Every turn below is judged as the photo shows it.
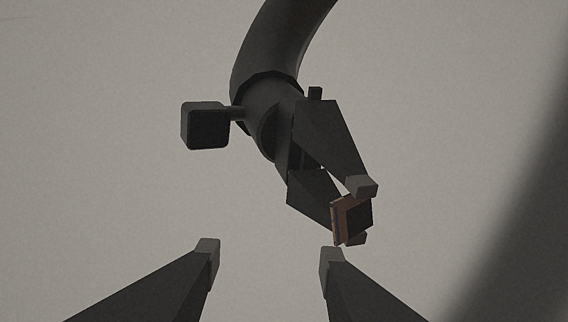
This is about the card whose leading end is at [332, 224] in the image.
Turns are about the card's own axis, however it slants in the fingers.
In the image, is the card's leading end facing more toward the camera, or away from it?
toward

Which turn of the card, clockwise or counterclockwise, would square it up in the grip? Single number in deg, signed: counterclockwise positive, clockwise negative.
-18
